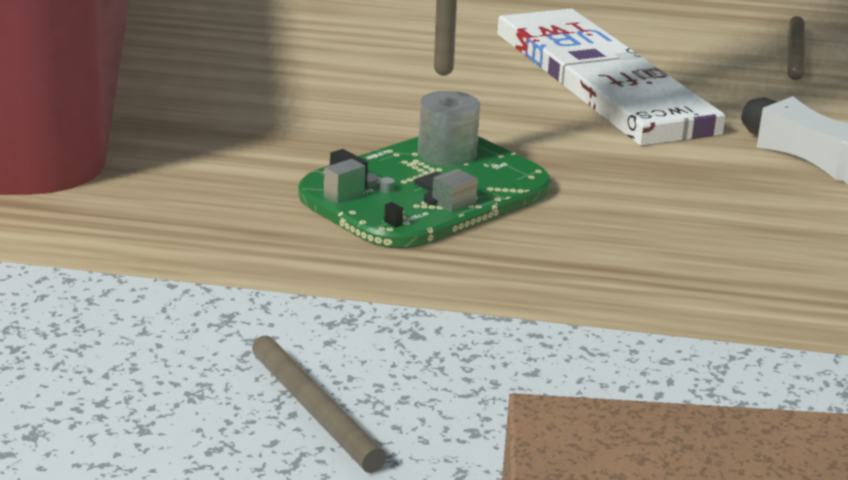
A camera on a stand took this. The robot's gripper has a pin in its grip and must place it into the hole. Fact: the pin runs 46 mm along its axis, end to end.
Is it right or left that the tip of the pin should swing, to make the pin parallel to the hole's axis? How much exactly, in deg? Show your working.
Tip at [443, 75]
10 mm back along its center line: [445, 36]
If it were straight, that would be at [445, 37]
The difference has a component of 0.6 px left
At about 4.07 px/mm, that's 0.6 / 4.07 = 0.1 mm
Its top leans asin(0.1 / 10) = 1° that way, so its tip points right
Answer: Left, 1°
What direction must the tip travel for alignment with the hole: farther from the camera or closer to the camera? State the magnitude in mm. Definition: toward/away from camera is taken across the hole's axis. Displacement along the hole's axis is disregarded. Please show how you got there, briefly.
Tip at [443, 75], hole at [450, 102]
Gap along the axis ≈ 5.9 mm
Pushed straight in, it lands at [442, 97]
Its miss has a component of 4.5 px farther from the camera
Scale that way ≈ 1.54 px/mm
Offset = 4.5 / 1.54 = 2.9 mm
Answer: Closer, 2.9 mm
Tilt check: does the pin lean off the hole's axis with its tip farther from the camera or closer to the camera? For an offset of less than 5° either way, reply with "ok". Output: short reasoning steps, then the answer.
Tip at [443, 75]
10 mm back along its center line: [445, 36]
If it were straight, that would be at [445, 37]
The difference has a component of 0.3 px farther from the camera
At about 1.42 px/mm, that's 0.3 / 1.42 = 0.2 mm
Its top leans asin(0.2 / 10) = 1° that way, so its tip points closer to the camera
Answer: ok
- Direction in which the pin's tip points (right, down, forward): [-0.04, 0.89, 0.45]
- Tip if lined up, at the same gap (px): [451, 80]
